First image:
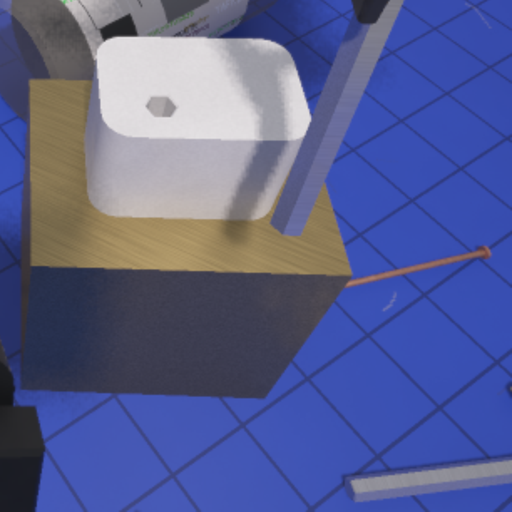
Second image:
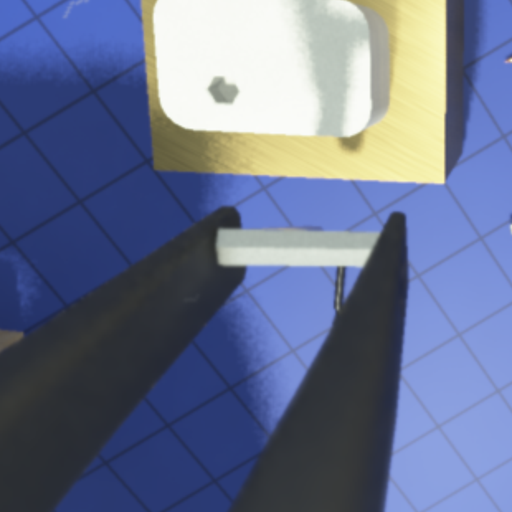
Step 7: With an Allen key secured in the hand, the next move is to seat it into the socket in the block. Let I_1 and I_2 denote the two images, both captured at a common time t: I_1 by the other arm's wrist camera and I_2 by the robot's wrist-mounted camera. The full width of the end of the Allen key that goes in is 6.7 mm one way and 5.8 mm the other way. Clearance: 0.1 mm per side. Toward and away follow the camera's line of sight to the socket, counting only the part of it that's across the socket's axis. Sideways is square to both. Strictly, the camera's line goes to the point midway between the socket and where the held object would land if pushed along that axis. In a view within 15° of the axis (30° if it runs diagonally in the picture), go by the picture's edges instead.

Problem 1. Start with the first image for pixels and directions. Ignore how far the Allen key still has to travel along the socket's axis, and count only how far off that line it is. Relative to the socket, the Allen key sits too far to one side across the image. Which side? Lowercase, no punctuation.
right
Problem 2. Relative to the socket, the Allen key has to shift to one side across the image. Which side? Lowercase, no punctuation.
left
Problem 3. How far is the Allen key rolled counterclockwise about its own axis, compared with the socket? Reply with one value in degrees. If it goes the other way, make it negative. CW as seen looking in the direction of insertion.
1
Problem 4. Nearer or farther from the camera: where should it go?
farther
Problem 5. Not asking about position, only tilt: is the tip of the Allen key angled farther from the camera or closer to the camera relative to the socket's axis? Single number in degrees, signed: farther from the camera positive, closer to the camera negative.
-10
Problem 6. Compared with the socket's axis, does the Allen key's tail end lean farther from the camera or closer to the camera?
Farther
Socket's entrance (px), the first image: [161, 105]
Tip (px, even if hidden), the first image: [286, 225]
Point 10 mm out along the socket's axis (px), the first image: [169, 75]
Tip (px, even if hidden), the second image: [314, 238]
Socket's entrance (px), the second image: [222, 89]
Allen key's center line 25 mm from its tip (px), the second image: [291, 240]
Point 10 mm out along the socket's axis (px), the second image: [207, 91]
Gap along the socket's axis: 4 mm
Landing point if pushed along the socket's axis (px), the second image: [317, 235]
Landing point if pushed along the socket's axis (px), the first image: [281, 235]
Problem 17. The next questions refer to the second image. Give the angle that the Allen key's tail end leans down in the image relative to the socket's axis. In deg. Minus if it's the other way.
-8
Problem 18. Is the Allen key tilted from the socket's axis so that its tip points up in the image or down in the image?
Down
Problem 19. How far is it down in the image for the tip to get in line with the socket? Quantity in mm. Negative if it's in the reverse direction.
-38
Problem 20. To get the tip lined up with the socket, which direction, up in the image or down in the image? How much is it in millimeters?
38 mm up
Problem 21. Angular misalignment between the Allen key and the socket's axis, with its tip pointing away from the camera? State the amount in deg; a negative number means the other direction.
7
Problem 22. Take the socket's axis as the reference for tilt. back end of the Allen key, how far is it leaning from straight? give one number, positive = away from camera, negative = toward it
-7°
